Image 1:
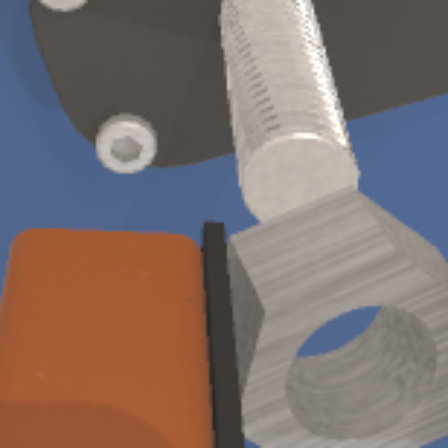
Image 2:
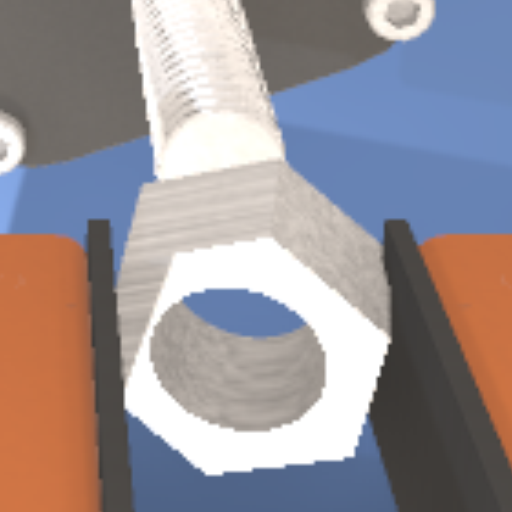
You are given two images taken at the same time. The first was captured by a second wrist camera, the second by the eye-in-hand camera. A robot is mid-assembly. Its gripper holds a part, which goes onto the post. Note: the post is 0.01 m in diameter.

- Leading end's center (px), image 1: x=318, y=294
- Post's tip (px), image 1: x=300, y=185
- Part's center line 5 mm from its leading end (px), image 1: x=343, y=339
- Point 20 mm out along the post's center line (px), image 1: x=333, y=354
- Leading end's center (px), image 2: x=248, y=270
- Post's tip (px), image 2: x=222, y=170
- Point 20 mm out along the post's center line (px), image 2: x=264, y=355
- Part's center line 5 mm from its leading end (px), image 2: x=242, y=322
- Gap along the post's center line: 12.8 mm
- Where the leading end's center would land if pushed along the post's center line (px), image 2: x=223, y=161
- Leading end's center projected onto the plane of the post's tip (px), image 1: x=298, y=193

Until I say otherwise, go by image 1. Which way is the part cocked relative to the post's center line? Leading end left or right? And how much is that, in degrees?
Left, 13°

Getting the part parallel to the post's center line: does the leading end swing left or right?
Right

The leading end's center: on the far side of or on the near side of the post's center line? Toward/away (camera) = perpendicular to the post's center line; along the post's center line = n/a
Far side

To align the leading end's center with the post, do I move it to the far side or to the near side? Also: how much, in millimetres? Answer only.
Near side, 0.7 mm

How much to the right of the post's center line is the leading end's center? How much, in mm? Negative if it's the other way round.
-0.2
